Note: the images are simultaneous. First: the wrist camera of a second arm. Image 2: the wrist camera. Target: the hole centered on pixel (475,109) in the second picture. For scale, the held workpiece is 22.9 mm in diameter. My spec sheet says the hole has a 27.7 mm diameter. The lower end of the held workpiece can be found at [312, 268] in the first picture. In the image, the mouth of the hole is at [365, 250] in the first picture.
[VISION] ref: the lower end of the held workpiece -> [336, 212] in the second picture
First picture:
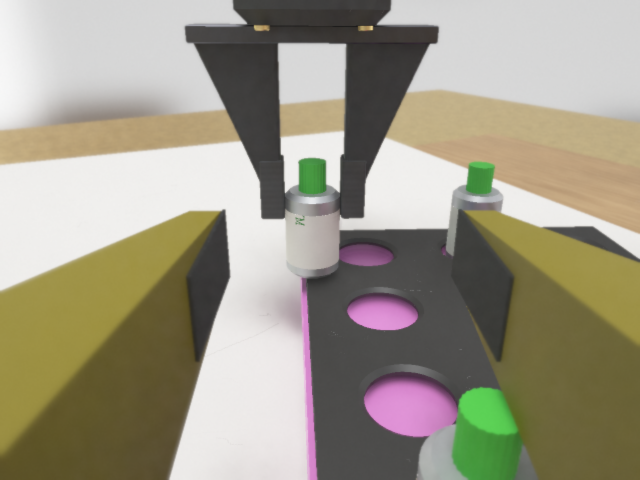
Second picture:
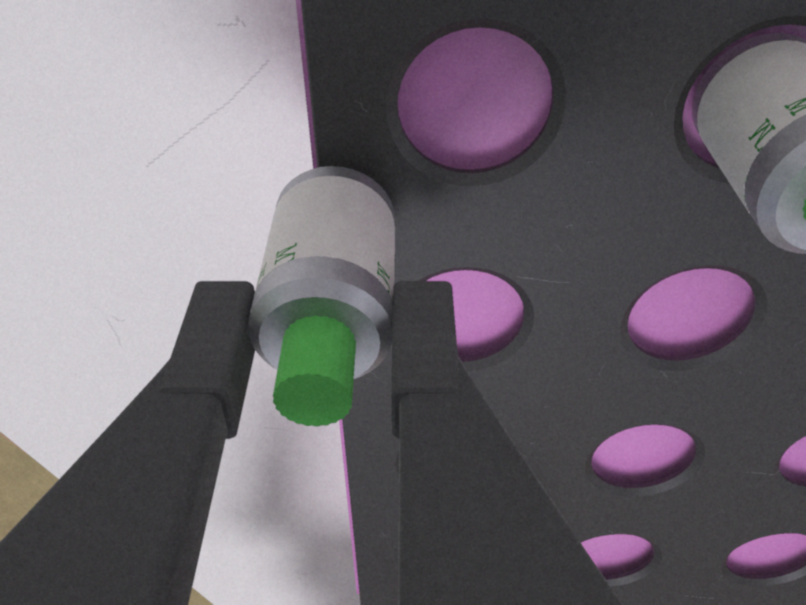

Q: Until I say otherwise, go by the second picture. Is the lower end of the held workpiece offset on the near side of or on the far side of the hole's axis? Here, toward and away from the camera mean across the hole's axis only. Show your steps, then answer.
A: The second picture: leading end at [336, 212], hole at [475, 109]
The first picture: leading end at [312, 268], hole at [365, 250]
Let g be the gap along the axis, d the offset away from the second picture's camera, and s the offset to the right in the second picture
s ≈ -25.9 mm
In the second picture it looks 13.9 mm out along the axis: 0.44 g + 0.87 d + 0.2 s = 13.9
In the first picture it looks -8.7 mm out along the axis: 0.91 g - 0.42 d + 0.06 s = -8.7
Solving: g = 1.8 mm, d = 21.0 mm
Final answer: Far side
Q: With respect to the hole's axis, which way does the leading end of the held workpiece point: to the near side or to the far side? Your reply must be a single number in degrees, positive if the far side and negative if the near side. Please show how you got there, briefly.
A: Leading end at [336, 212]
30 mm back along its center line: [323, 316]
If it were straight, that would be at [323, 316]
The difference has a component of 0.0 px to the far side
At about 4.6 px/mm, that's 0.0 / 4.6 = 0.0 mm
Its rear end leans asin(0.0 / 30) = 0° that way
Final answer: 0
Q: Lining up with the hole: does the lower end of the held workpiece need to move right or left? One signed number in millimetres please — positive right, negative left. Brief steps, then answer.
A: Leading end at [336, 212], hole at [475, 109]
Gap along the axis ≈ 1.7 mm
Pushed straight in, it lands at [336, 208]
Its miss has a component of 138.6 px left
Scale that way ≈ 5.36 px/mm
Offset = 138.6 / 5.36 = 25.9 mm
Final answer: +25.9
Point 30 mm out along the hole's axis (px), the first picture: [367, 191]
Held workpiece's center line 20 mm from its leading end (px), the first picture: [312, 226]
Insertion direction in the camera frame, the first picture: [0.00, 0.91, 0.41]
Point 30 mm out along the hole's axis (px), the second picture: [491, 202]
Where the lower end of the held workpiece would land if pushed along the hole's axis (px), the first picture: [312, 271]
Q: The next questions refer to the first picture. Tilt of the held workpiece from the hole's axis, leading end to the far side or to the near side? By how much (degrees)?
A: 0 degrees
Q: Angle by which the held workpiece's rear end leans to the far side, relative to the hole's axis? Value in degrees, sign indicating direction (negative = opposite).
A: 0
